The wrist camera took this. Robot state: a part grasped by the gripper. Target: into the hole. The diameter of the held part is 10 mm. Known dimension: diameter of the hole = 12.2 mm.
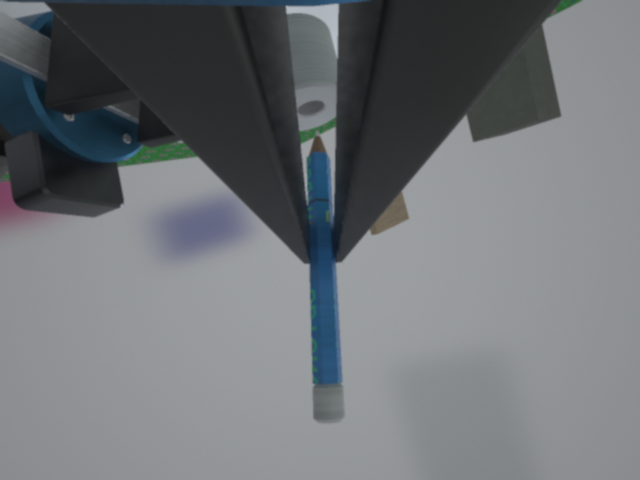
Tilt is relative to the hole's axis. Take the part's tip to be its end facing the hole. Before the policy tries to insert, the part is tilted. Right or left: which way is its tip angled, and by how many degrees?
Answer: Right, 10 degrees
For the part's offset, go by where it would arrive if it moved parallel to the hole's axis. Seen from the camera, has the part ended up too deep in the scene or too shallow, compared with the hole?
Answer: Too shallow
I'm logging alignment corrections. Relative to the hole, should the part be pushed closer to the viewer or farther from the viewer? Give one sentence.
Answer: It should be pushed farther from the viewer.
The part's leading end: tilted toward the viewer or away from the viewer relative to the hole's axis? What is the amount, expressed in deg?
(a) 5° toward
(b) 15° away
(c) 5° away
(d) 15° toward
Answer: b
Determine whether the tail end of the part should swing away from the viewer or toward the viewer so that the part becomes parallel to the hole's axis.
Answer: Away
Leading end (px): (317, 131)
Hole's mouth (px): (311, 109)
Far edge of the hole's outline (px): (312, 115)
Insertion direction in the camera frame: [-0.23, -0.97, 0.11]
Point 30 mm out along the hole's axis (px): (327, 174)
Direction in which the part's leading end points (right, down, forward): [-0.04, -0.94, 0.34]
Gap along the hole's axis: 11.7 mm
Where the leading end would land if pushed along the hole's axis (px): (310, 106)
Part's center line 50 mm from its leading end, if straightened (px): (345, 246)
